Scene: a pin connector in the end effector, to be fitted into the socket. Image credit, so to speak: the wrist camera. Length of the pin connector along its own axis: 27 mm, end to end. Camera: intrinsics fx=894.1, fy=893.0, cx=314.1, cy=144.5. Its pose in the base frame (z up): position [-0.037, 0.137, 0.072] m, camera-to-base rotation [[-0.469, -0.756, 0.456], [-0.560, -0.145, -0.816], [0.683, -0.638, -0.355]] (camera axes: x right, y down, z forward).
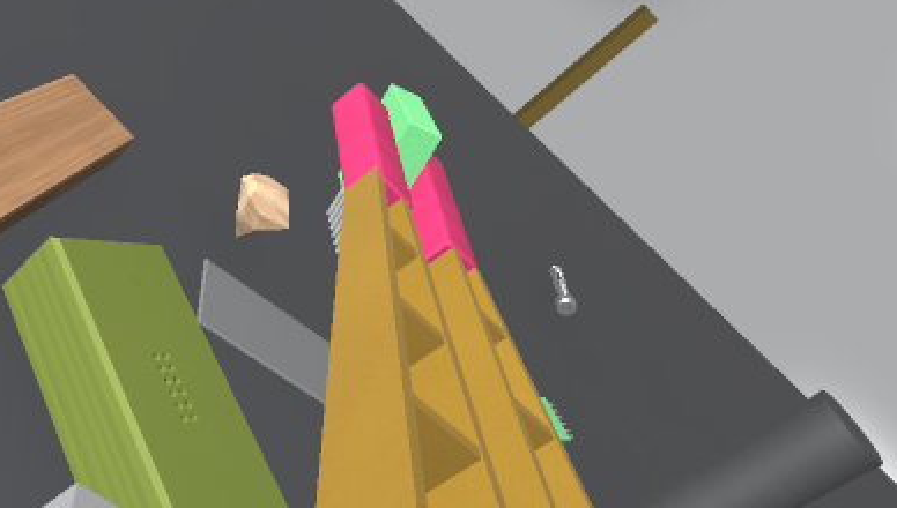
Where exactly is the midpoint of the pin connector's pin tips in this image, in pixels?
[339, 234]

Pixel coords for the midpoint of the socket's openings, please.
[175, 387]

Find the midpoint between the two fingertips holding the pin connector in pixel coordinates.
[388, 136]

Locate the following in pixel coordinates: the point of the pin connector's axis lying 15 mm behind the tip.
[380, 166]

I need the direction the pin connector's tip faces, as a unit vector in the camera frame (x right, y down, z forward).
[-0.47, 0.82, 0.34]

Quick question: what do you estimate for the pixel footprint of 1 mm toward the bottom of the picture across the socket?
5.5

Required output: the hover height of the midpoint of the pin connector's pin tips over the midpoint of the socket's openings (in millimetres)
39.5

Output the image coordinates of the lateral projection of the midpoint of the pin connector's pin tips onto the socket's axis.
[324, 258]

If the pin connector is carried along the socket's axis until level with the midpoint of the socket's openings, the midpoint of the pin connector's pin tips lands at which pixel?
[197, 357]

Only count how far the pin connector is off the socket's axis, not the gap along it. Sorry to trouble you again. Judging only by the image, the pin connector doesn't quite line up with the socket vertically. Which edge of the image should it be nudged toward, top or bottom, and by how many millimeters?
Bottom, 1.4 mm

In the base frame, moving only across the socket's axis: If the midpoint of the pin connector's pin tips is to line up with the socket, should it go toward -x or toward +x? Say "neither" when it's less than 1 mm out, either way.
-x

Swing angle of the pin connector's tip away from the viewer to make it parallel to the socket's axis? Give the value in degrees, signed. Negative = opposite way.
-2

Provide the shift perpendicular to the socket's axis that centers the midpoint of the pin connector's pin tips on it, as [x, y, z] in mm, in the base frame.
[-5.6, 9.6, 0.0]

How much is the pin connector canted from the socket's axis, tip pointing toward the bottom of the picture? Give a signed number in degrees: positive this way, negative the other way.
+16

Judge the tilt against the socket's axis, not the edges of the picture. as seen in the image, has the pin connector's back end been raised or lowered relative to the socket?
it's been raised.

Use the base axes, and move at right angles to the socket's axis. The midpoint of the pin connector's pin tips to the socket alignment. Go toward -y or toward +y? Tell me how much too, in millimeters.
9.6 mm +y

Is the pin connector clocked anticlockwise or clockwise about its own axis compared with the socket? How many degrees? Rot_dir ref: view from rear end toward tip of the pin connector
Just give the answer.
37 degrees clockwise

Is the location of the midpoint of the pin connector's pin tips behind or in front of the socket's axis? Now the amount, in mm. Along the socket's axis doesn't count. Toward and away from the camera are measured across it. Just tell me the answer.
11.0 mm behind

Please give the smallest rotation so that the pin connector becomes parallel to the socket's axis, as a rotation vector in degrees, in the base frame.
[8, -14, 0]

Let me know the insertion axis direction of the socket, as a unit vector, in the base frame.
[0.00, 0.00, -1.00]
